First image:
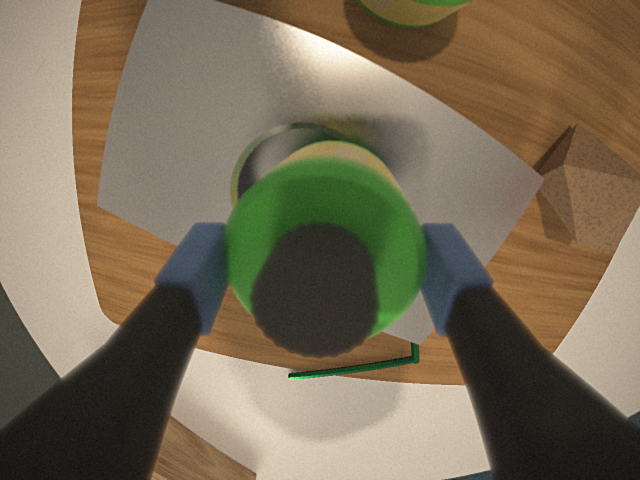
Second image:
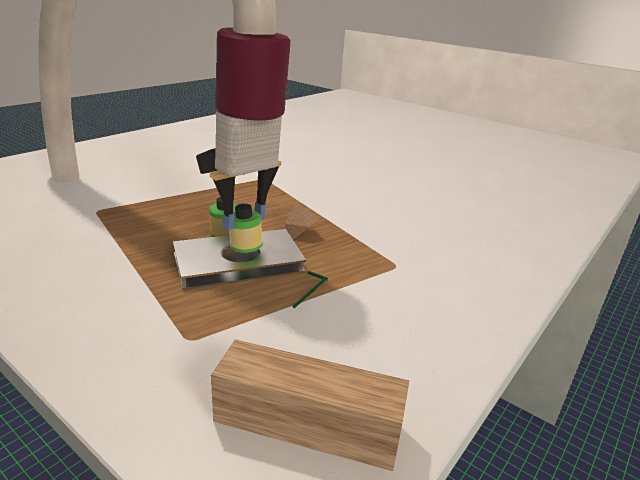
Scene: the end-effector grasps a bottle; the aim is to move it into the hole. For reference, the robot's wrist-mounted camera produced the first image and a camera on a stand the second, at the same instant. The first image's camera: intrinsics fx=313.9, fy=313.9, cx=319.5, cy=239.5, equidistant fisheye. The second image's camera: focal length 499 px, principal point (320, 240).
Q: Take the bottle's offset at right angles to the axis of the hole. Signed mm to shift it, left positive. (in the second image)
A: 8.0 mm
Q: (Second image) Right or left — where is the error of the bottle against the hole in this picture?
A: Right
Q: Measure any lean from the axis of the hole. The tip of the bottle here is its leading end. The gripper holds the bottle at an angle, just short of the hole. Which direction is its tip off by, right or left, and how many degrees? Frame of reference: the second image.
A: Right, 4.3 degrees
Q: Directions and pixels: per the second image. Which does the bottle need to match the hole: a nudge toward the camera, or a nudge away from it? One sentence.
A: It needs a nudge toward the camera.
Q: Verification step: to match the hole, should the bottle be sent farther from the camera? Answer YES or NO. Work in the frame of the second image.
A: NO
